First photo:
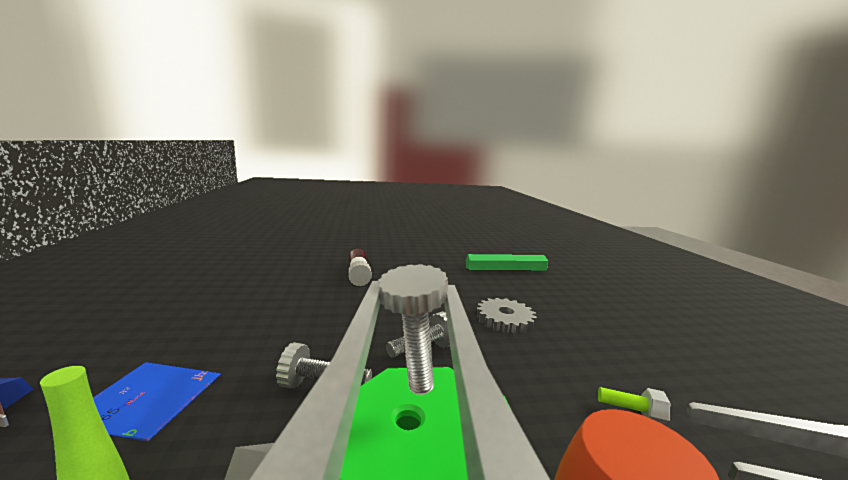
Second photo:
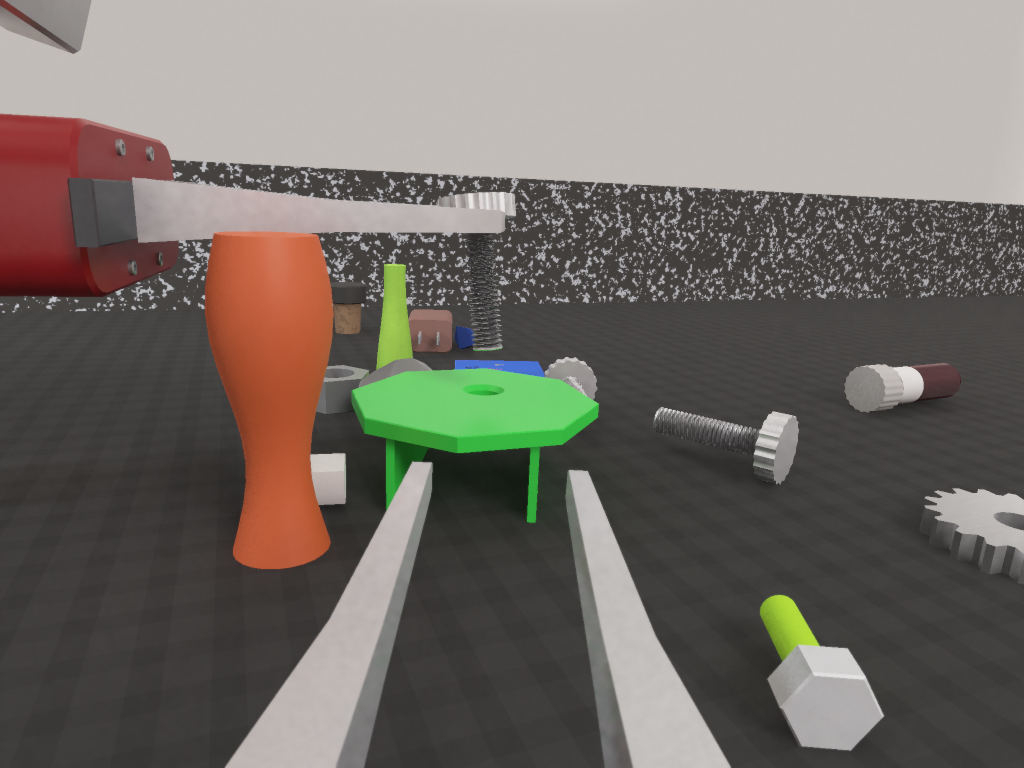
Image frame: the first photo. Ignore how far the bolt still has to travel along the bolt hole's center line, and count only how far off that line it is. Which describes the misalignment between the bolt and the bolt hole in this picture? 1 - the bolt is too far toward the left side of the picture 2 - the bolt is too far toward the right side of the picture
2
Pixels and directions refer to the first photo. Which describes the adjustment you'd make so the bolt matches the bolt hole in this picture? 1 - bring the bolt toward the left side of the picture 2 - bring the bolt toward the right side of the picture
1
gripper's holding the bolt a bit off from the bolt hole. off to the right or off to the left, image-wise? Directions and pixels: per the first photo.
to the right
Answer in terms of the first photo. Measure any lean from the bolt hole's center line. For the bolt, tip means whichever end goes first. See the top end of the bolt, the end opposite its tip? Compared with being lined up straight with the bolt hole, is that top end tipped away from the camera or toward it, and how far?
Toward the camera, 5 degrees.
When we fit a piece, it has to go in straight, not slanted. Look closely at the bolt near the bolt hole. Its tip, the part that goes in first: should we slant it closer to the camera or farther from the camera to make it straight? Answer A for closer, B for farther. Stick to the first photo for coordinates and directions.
A
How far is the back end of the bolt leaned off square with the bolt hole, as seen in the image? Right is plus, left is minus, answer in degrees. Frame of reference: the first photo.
-7°
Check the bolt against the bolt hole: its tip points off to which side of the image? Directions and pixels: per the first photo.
Right
